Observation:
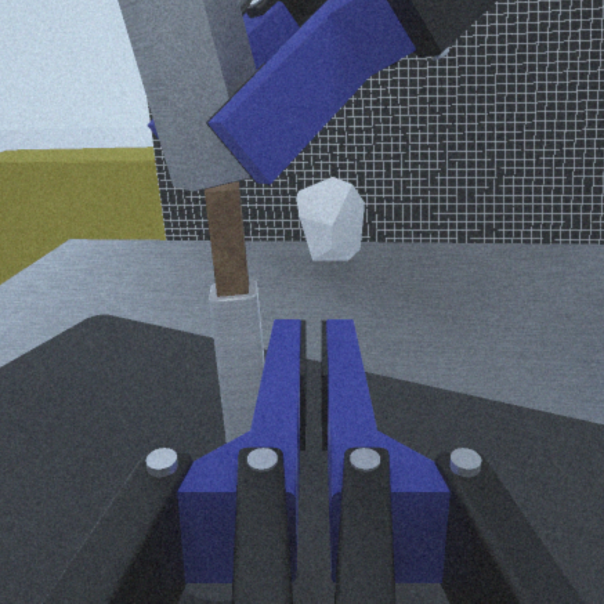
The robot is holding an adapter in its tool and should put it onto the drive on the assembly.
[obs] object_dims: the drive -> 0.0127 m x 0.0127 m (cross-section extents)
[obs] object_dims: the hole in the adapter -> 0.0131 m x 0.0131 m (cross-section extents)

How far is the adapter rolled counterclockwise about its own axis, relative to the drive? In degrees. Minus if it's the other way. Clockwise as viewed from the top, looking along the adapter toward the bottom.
+28
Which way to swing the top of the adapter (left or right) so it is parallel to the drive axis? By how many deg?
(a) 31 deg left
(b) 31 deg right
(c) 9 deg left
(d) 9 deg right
d
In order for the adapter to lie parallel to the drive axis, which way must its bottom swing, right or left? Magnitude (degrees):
left, 9 deg
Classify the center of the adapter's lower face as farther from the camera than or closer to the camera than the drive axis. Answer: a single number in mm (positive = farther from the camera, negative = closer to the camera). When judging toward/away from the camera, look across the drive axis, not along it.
-96.1
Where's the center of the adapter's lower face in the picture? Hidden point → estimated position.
(226, 174)
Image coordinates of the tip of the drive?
(222, 186)
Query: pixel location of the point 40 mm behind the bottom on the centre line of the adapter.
(179, 6)
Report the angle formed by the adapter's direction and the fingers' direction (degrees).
64 deg
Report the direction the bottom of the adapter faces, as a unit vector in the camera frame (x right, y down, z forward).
[0.23, 0.94, 0.26]
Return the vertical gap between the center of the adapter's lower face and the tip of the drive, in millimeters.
28.6 mm
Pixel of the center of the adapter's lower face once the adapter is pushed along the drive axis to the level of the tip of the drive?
(238, 284)
